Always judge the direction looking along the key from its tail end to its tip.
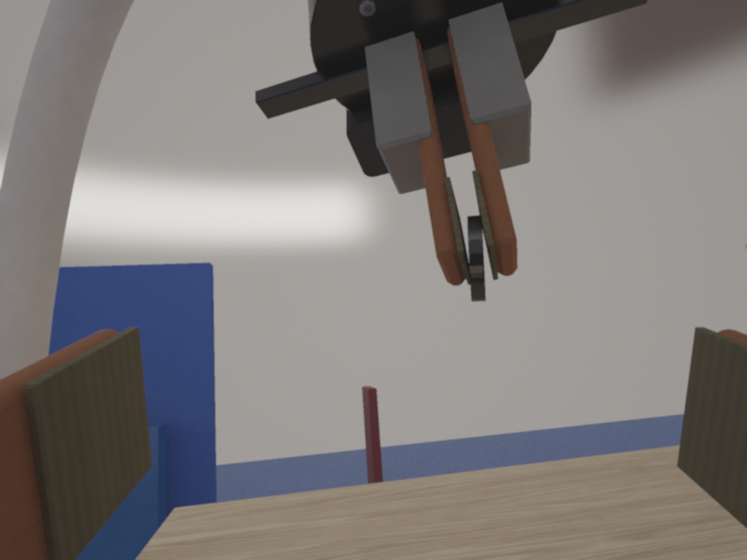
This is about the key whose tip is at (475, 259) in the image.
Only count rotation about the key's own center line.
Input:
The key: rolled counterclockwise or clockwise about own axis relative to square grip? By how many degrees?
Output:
counterclockwise, 8 deg
